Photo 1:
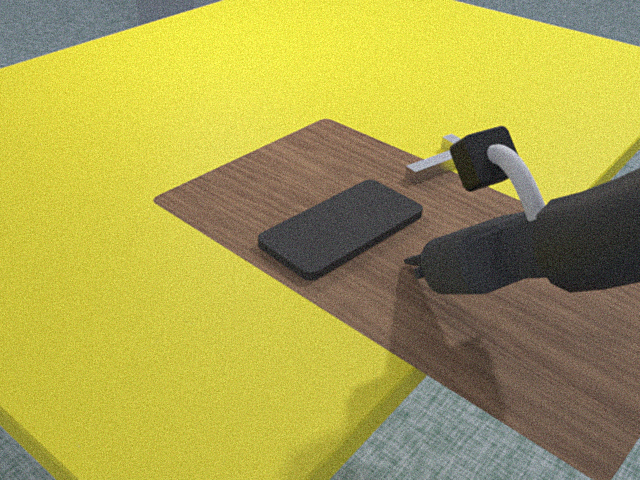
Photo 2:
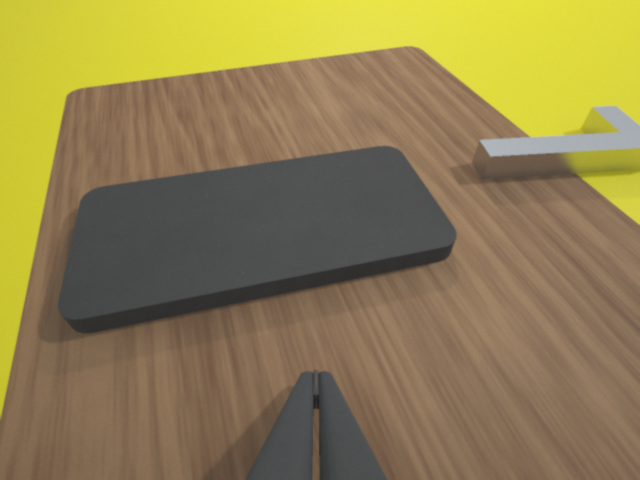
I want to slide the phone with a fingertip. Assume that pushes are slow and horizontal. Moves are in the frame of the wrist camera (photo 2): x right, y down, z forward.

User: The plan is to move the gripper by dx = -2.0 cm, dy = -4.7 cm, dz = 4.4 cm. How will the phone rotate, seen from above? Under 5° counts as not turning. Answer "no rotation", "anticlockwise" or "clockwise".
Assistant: no rotation

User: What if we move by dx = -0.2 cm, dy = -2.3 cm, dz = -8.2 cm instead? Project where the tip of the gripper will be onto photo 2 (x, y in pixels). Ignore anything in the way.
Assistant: (293, 410)

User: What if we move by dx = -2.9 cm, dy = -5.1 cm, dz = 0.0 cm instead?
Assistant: (228, 224)
